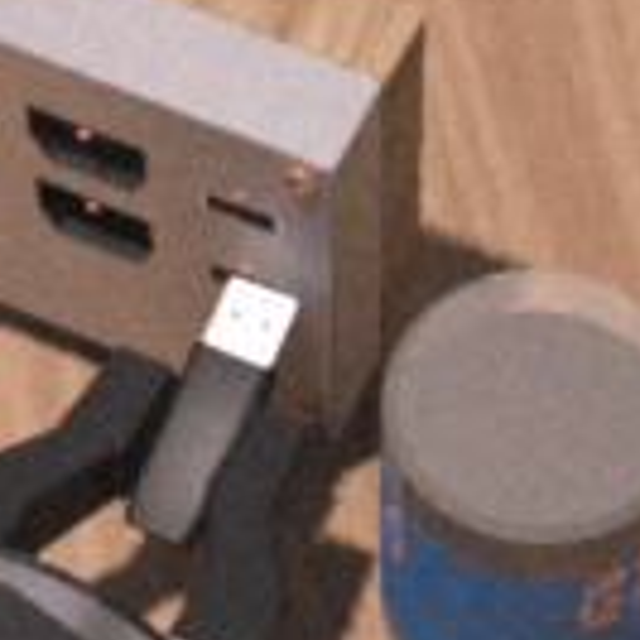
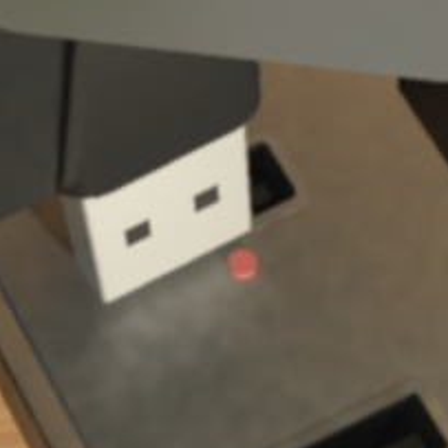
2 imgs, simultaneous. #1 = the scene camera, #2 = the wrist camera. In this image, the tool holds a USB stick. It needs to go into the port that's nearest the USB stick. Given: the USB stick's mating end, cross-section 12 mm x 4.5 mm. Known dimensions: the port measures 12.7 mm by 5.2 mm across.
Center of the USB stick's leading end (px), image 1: (267, 292)
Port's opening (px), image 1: (245, 284)
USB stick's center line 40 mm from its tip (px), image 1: (168, 512)
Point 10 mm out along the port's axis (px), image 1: (218, 331)
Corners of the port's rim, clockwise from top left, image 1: (210, 262), (279, 290), (279, 307), (211, 279)
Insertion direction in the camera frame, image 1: [0.45, -0.78, 0.43]
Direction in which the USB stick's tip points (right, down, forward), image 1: [0.41, -0.90, 0.13]
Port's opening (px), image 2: (205, 203)
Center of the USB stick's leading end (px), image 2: (163, 247)
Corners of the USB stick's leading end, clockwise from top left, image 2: (75, 264), (220, 191), (252, 230), (104, 306)
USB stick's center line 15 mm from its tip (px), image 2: (141, 96)
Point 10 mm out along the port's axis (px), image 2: (220, 139)
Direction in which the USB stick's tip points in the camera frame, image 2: [0.18, 0.54, 0.82]
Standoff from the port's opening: 0.8 mm
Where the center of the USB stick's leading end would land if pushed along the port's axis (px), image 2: (162, 251)
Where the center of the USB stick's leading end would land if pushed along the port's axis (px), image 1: (269, 288)

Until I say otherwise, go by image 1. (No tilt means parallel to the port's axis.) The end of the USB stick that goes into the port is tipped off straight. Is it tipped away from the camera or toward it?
toward

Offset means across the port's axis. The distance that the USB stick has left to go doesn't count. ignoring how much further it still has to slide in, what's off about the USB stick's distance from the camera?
it's too close

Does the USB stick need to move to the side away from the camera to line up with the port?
Yes

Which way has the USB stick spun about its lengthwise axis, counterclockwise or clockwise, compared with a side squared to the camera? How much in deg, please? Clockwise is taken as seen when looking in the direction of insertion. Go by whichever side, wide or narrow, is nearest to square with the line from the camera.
Unclear from this view: probably between 0° and 31° counterclockwise. I'd look again from closer, or from another side.

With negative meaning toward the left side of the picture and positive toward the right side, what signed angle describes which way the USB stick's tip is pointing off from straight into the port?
-6°

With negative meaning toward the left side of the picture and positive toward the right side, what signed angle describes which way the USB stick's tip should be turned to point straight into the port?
+6°

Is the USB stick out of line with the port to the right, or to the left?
right

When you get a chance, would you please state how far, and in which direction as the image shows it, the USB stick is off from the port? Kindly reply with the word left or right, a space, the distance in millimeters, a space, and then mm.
right 3.8 mm

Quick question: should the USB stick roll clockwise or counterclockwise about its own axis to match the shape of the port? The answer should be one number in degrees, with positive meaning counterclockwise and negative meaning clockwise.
-1

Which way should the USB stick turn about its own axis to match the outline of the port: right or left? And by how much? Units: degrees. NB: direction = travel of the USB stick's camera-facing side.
Right, 1°
